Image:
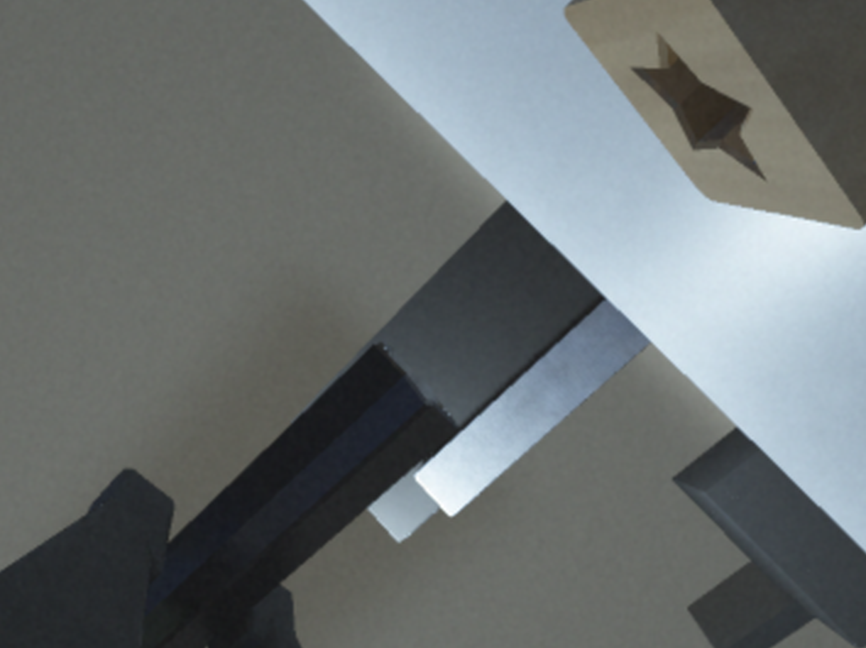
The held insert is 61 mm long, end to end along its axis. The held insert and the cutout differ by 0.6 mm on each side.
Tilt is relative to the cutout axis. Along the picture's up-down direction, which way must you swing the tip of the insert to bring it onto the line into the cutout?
Upward

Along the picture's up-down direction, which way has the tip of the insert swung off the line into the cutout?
Downward

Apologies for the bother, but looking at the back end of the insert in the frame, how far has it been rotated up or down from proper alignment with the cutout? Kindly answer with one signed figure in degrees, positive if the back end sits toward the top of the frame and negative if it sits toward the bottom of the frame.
+2°

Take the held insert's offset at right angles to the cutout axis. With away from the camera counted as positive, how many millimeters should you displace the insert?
-1.6 mm

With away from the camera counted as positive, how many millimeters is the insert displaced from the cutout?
1.6 mm

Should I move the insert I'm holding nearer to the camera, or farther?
I should move it nearer.
